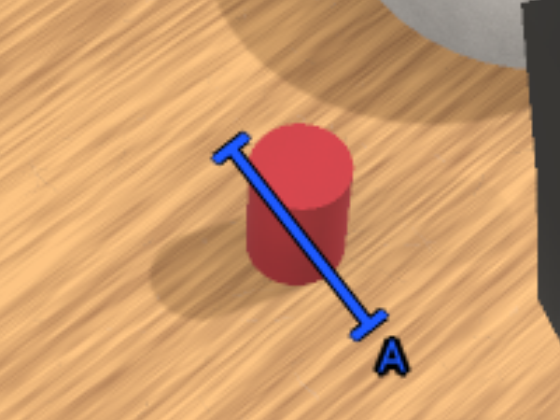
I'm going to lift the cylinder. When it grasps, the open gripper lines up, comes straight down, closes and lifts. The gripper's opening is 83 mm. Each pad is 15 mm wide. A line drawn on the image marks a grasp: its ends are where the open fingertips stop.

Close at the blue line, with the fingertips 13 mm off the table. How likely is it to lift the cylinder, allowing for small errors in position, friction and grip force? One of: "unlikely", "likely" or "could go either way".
likely
